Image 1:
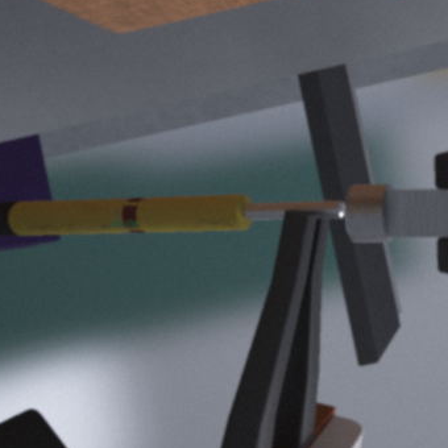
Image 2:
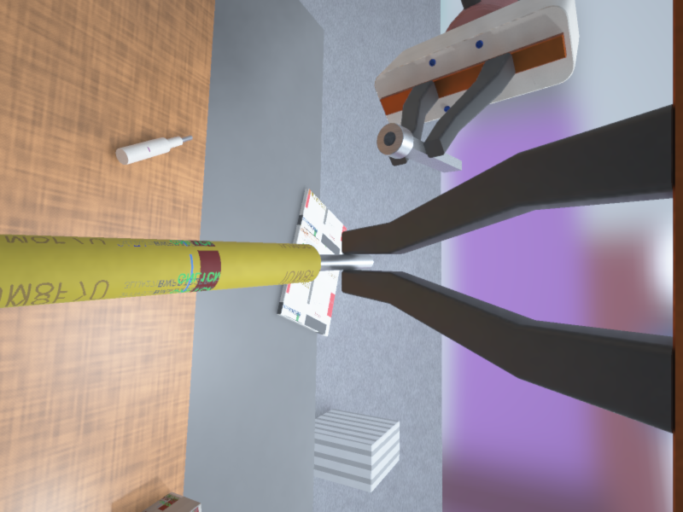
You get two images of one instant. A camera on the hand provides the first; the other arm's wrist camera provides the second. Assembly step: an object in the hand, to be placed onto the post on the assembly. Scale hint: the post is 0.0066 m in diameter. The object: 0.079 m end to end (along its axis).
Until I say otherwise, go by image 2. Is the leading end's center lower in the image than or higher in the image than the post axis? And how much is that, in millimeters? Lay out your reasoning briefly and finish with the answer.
Leading end at (389, 138), post at (368, 261)
Gap along the axis ≈ 22.7 mm
Pushed straight on, it lands at (363, 126)
Its miss has a component of 130.6 px up in the image
Scale that way ≈ 2.26 px/mm
Offset = 130.6 / 2.26 = 57.8 mm
So: Higher, 57.8 mm
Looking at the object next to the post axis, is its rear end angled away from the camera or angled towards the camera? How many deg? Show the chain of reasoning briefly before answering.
Leading end at (389, 138)
50 mm back along its center line: (433, 158)
If it were straight, that would be at (432, 158)
The difference has a component of 1.2 px towards the camera
At about 1.52 px/mm, that's 1.2 / 1.52 = 0.8 mm
Its rear end leans asin(0.8 / 50) = 1° that way, so its leading end points away from the camera
So: Towards, 1 degree
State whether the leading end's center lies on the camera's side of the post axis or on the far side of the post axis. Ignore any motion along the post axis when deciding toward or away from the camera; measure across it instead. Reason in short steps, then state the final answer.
Image 2: leading end at (389, 138), post at (368, 261)
Image 1: leading end at (353, 213), post at (343, 209)
Let g be the gap along the axis, d the offset away from image 2's camera, and s the offset downward in image 2
s ≈ -57.8 mm
In image 2 it looks 12.2 mm out along the axis: 0.55 g - 0.79 d - 0.25 s = 12.2
In image 1 it looks 2.7 mm out along the axis: 0.95 g - 0.1 d + 0.29 s = 2.7
Solving: g = 22.4 mm, d = 18.5 mm
So: Far side
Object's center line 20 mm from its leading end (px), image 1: (425, 212)
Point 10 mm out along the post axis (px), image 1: (369, 208)
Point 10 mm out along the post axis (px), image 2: (380, 261)
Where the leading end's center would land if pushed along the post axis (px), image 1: (275, 215)
